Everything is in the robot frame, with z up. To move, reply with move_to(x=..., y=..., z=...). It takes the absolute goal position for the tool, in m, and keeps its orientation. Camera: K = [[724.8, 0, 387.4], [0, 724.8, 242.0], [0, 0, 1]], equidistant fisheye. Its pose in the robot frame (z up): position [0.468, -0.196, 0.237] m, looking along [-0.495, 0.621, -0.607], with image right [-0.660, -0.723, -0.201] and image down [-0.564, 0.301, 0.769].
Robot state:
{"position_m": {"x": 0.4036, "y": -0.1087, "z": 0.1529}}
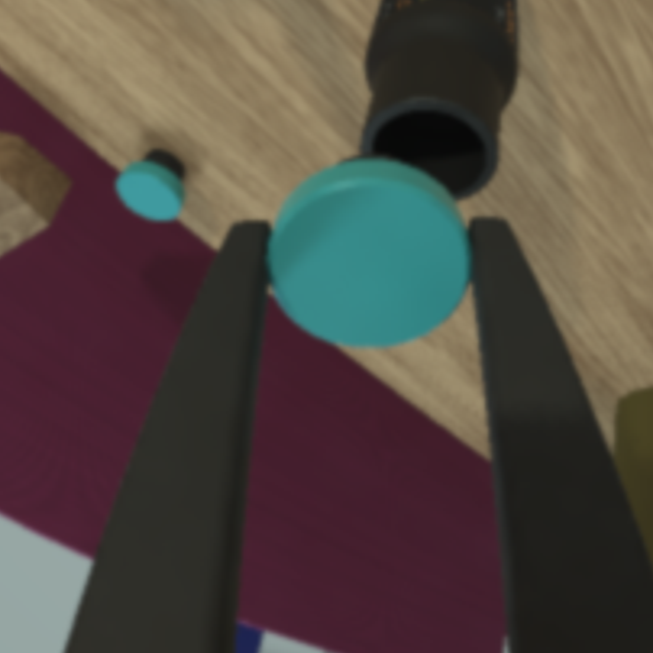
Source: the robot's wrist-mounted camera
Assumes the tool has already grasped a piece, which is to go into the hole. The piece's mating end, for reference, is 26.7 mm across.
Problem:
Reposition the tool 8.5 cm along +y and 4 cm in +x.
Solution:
move_to(x=0.4436, y=-0.0237, z=0.1529)
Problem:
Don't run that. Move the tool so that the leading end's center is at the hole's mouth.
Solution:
move_to(x=0.3926, y=-0.1102, z=0.1284)
